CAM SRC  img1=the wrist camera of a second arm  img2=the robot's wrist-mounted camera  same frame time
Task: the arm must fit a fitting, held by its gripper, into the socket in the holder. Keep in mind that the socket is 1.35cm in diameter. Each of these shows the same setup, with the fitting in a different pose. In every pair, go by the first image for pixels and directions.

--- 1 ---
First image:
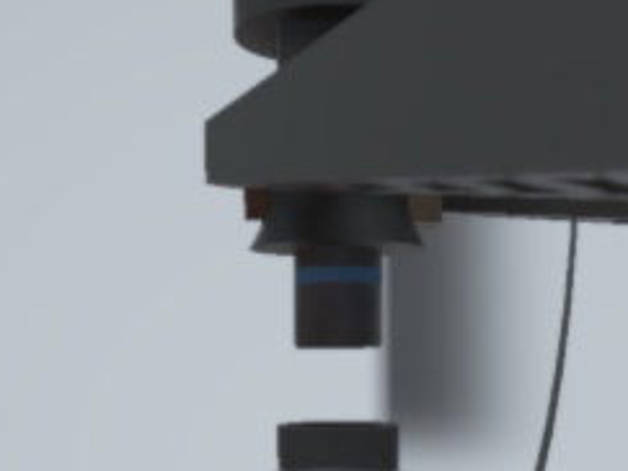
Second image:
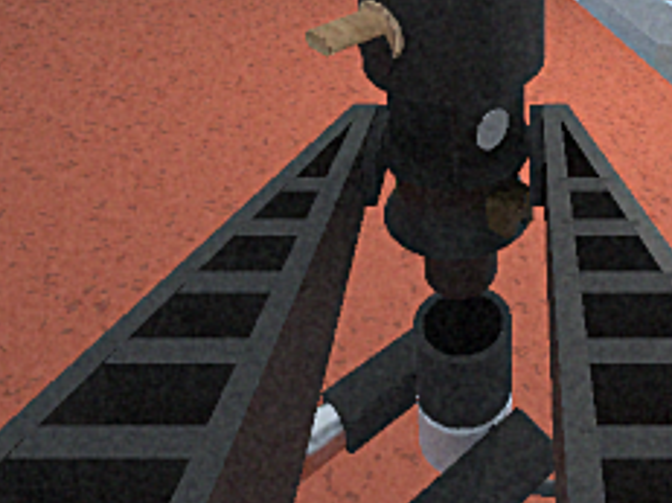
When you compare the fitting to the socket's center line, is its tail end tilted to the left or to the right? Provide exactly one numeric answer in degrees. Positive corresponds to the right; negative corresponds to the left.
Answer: 0.0
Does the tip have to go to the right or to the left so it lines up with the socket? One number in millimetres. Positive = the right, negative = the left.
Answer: 0.0
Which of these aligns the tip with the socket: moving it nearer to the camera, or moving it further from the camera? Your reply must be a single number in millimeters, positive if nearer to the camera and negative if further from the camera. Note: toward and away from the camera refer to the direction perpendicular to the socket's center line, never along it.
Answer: 0.0
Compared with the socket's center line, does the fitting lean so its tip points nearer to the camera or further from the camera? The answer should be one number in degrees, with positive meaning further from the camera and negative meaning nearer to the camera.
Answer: 0.0
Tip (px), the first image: (337, 348)
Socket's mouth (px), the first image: (338, 424)

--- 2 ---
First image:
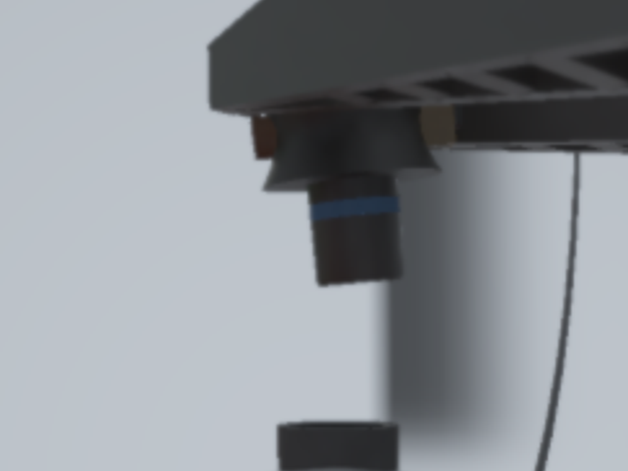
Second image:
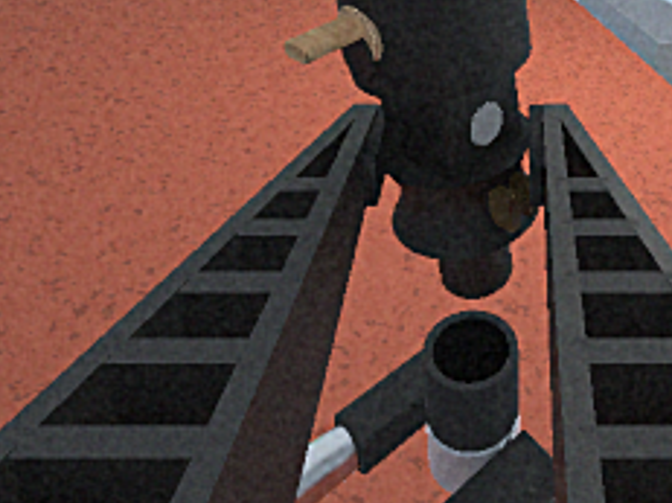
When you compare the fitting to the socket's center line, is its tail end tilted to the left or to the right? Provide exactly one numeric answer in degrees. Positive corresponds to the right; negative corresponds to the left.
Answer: -5.3
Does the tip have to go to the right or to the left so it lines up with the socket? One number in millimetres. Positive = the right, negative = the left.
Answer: -3.1
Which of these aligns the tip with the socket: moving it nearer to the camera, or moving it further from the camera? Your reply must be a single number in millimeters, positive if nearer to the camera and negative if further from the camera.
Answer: -0.6
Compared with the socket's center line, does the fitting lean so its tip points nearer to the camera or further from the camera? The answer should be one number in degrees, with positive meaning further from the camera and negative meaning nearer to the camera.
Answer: +4.0
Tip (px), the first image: (360, 283)
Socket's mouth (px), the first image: (338, 424)

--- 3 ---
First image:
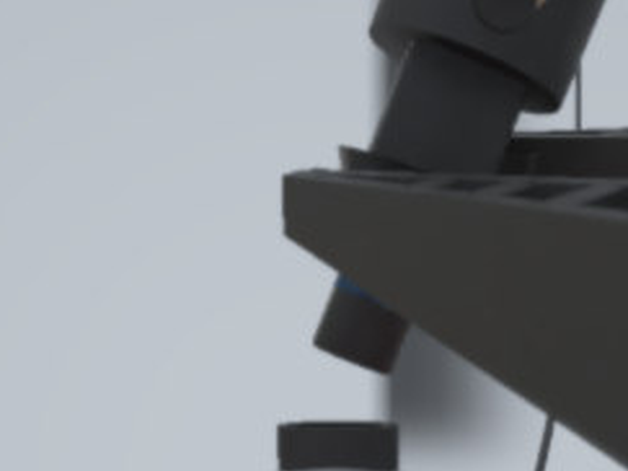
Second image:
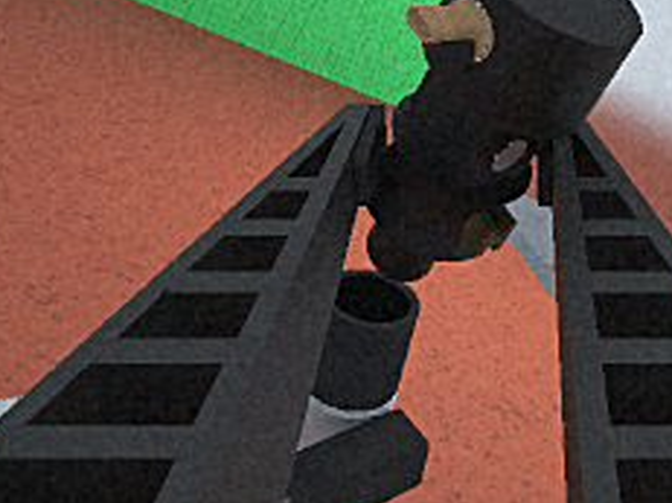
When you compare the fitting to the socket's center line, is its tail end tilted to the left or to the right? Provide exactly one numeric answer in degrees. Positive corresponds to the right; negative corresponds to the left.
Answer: +21.6
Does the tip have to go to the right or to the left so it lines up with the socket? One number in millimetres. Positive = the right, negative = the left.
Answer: -1.8
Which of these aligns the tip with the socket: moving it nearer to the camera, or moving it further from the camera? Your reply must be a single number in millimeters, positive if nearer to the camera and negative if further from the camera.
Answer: +1.6
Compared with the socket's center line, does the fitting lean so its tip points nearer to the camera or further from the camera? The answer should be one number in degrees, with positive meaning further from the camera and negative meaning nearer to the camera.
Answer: +3.9
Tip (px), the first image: (351, 360)
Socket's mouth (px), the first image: (338, 424)

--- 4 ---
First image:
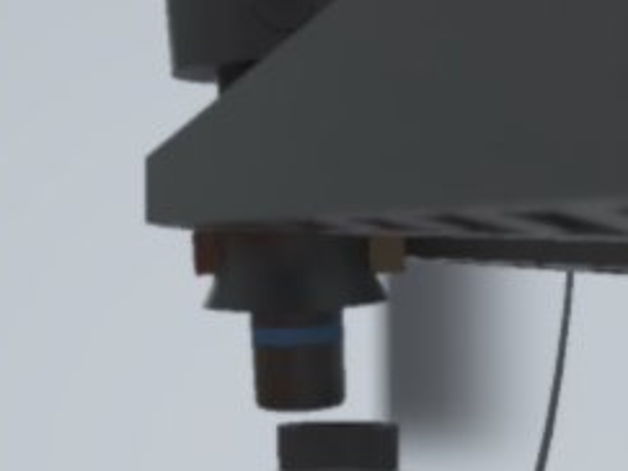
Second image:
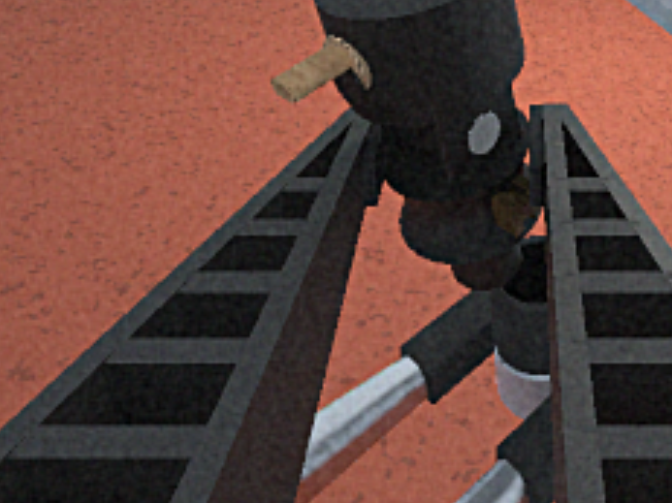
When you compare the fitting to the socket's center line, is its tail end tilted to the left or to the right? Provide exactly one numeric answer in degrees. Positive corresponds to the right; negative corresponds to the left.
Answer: -2.1
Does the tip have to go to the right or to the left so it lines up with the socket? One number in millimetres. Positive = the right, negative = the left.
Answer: +4.9
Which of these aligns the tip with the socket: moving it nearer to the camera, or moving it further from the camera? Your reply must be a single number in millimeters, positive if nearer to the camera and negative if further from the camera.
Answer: -6.7
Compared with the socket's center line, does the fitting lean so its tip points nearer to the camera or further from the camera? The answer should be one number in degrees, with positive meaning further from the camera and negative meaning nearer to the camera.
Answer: +8.2
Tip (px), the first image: (301, 403)
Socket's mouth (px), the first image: (338, 424)

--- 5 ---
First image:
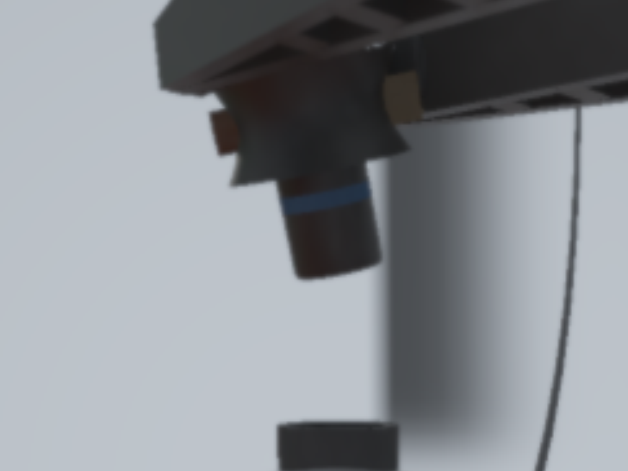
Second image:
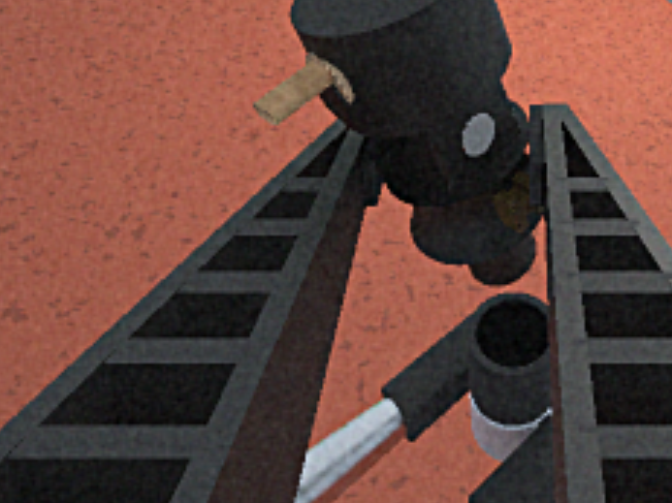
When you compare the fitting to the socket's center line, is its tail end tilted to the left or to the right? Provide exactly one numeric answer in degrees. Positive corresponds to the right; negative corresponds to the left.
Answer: -10.8
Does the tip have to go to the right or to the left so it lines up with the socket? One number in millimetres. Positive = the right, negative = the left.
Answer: -0.2
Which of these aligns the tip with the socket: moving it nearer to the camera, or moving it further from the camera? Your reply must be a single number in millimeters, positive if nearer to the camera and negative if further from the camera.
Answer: -2.2
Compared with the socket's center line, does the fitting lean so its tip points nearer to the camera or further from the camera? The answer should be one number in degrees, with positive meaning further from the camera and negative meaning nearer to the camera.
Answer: +12.6
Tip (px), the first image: (339, 269)
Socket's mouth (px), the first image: (338, 424)
